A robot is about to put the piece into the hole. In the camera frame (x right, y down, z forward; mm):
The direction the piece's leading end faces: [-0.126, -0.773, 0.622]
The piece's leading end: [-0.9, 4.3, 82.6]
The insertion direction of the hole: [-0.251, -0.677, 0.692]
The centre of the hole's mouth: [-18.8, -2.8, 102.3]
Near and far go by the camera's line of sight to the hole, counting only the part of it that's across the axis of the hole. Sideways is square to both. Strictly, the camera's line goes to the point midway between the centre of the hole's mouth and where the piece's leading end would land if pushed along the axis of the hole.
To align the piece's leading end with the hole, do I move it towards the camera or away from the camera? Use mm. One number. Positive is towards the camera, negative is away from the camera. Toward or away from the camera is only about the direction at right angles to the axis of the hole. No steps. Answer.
-7
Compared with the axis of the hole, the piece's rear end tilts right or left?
Left
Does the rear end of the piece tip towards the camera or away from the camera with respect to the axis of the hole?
Away
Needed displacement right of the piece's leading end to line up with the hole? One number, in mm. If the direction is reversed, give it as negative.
-13
